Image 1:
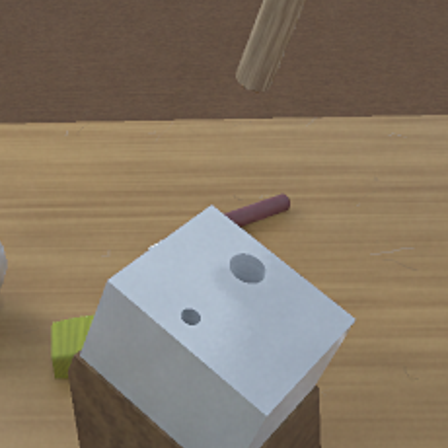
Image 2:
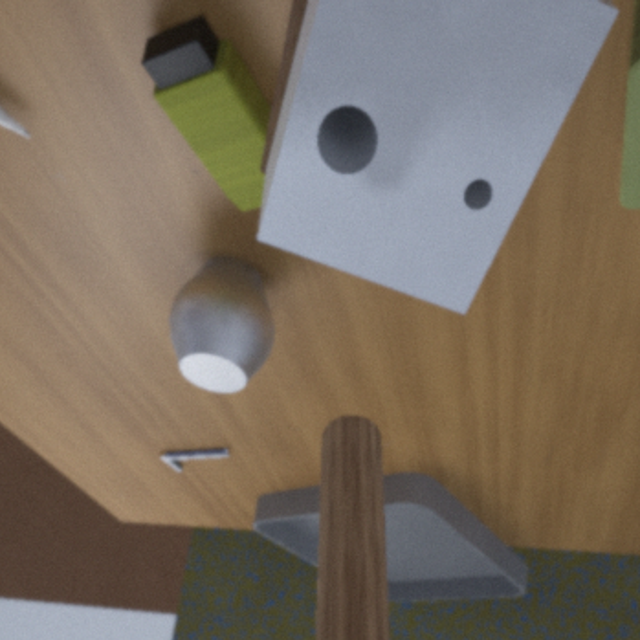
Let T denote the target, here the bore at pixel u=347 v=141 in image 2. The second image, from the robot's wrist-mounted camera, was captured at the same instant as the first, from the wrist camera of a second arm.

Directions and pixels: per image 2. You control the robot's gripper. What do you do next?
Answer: Shift the grasped pin 19.0 mm toward the camera. Then guide it straight in.
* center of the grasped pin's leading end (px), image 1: (252, 83)
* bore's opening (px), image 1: (247, 268)
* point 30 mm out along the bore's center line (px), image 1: (284, 193)
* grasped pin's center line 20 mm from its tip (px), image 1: (278, 16)
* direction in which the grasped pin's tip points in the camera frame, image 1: [-0.33, 0.75, 0.58]
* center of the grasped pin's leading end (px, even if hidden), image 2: (351, 435)
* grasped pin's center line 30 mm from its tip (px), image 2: (352, 585)
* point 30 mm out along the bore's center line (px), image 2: (349, 220)
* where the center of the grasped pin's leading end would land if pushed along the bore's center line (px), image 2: (348, 251)
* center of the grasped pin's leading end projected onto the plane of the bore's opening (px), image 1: (185, 240)

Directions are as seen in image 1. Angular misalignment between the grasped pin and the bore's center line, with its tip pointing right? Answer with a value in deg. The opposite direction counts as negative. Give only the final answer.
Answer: +1
